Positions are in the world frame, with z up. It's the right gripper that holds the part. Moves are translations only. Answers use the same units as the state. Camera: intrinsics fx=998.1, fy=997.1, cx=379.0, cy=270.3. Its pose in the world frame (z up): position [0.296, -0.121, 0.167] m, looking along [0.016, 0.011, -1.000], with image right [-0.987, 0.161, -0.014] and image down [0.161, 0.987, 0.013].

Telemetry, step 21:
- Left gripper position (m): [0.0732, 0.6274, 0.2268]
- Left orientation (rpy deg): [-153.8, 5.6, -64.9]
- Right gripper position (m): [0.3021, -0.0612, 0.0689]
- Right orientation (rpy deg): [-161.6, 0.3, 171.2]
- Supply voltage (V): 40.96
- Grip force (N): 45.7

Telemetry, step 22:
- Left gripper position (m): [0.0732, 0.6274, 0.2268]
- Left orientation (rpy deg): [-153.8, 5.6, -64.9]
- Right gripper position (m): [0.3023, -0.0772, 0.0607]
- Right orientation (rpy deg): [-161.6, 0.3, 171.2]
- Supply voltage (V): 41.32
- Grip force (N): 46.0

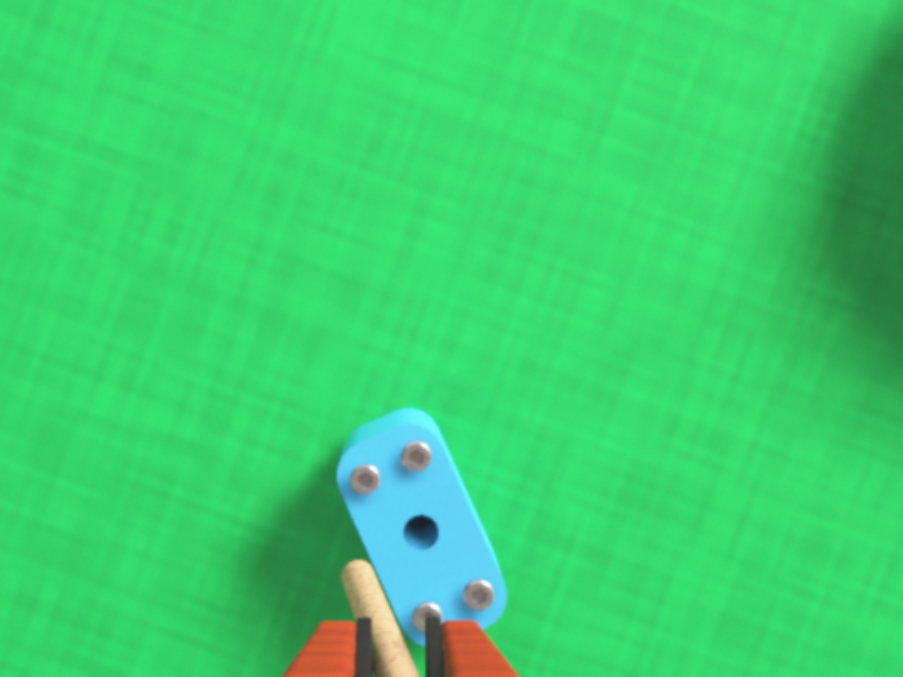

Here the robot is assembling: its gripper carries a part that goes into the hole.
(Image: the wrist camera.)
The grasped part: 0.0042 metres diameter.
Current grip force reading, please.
46.0 N
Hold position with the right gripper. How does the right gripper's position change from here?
[0.0000, 0.0000, 0.0000]
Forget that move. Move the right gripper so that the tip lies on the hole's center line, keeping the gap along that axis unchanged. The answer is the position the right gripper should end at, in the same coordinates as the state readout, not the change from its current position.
[0.2937, -0.0737, 0.0607]
